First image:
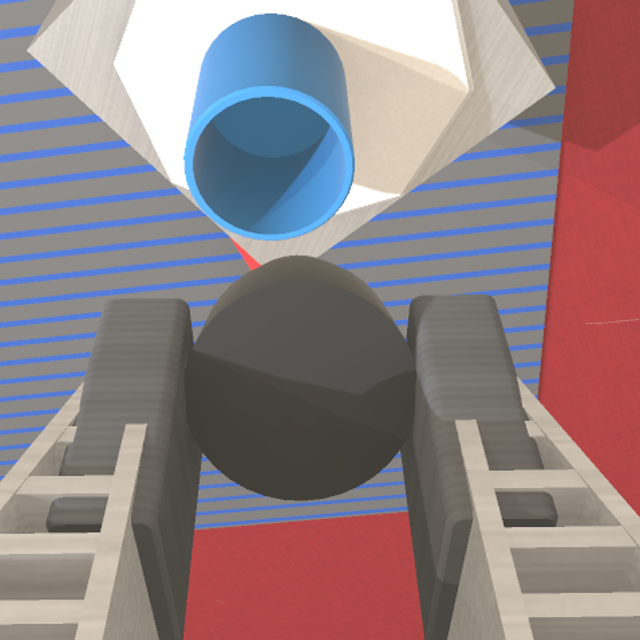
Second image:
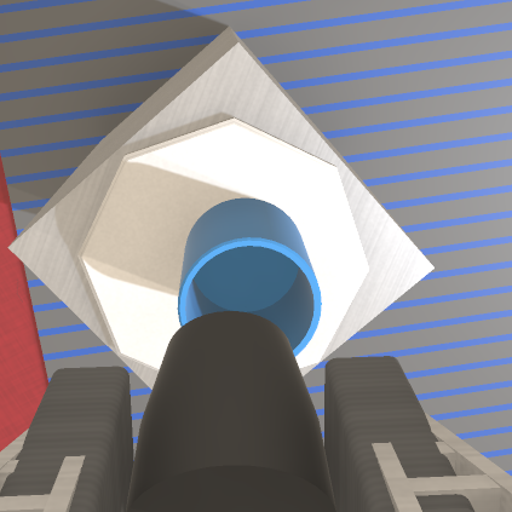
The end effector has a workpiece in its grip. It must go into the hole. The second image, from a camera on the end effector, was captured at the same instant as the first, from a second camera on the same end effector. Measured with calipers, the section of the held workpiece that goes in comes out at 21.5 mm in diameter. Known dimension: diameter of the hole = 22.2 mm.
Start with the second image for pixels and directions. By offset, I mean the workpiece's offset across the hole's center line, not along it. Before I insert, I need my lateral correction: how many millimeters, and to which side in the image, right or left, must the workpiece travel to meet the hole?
3.6 mm, right
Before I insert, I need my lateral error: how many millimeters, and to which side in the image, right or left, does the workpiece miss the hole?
3.6 mm, left
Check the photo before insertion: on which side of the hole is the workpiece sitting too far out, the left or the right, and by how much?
The left, 3.6 mm
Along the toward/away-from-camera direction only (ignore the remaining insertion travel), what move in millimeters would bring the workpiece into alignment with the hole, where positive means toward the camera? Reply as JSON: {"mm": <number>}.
{"mm": -5.2}
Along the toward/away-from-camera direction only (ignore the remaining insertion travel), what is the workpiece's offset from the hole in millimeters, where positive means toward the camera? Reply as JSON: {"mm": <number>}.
{"mm": 5.2}
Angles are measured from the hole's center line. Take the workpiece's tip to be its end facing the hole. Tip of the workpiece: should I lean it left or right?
Left.
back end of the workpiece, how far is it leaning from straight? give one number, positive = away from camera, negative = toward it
+22°
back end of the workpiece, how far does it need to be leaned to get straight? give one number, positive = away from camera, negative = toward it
-22°
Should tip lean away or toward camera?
away
